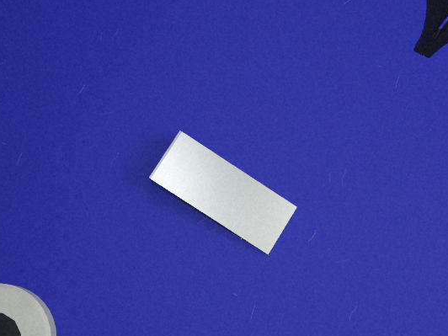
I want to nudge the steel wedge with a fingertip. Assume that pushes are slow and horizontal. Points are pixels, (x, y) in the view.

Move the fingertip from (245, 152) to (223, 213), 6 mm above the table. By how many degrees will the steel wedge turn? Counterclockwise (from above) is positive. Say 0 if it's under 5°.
-39
